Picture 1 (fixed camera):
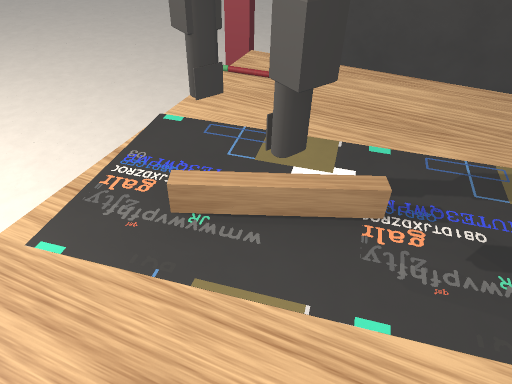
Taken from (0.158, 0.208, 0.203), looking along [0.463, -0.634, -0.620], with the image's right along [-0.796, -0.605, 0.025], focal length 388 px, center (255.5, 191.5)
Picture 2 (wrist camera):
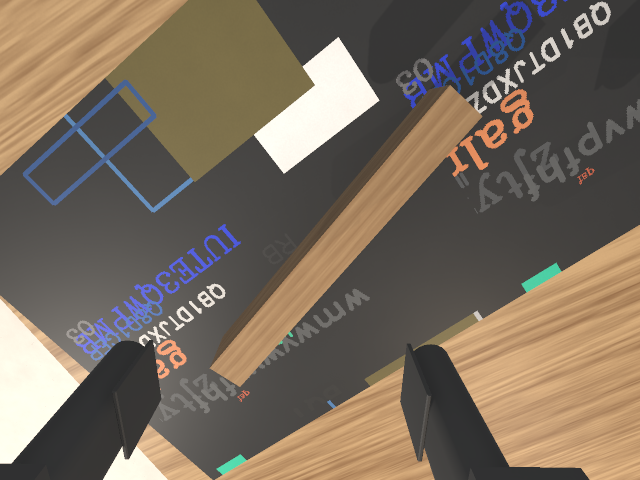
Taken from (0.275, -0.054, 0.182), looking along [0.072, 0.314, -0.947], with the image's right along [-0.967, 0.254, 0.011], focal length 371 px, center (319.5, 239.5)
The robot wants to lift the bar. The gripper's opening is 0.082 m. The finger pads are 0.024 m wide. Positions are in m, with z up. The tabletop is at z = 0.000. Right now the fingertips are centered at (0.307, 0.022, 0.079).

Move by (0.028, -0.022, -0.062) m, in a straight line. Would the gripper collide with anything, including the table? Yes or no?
Yes

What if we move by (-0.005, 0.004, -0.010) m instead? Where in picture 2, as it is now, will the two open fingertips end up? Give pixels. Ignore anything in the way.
(186, 358) and (412, 360)

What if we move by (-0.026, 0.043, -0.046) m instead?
(281, 366) and (450, 368)

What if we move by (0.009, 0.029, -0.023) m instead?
(187, 394) and (382, 396)

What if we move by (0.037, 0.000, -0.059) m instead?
(135, 308) and (303, 310)

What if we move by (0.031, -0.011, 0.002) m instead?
(52, 368) and (304, 371)

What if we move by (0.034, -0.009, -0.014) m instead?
(77, 345) and (300, 347)

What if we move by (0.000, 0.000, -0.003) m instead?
(161, 364) and (401, 367)

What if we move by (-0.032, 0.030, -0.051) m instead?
(287, 336) and (455, 338)
